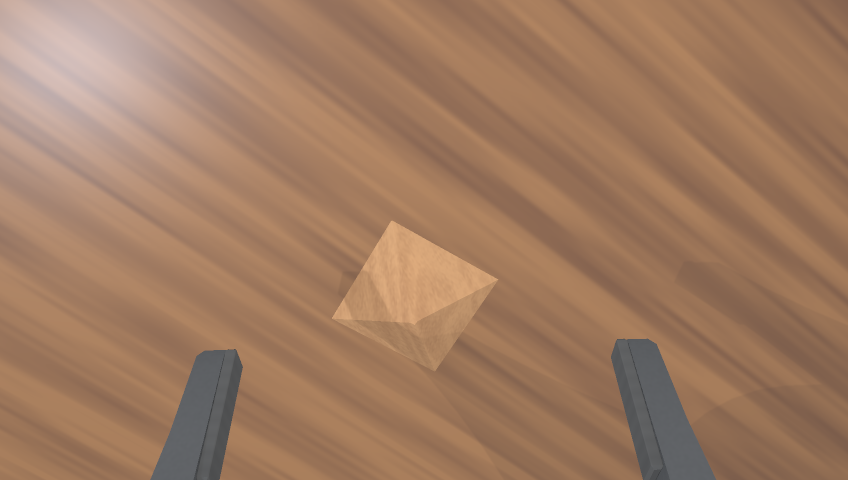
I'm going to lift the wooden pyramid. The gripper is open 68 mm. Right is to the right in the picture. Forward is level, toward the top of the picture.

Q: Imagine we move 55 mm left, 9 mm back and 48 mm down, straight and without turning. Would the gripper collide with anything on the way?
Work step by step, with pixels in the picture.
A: Path of the gripper's tip: (426, 351) to (207, 288)
Height above the table: 35 mm to -13 mm
After 42 mm, a finger hits the wooden pyramid at (439, 314).
Answer: Yes
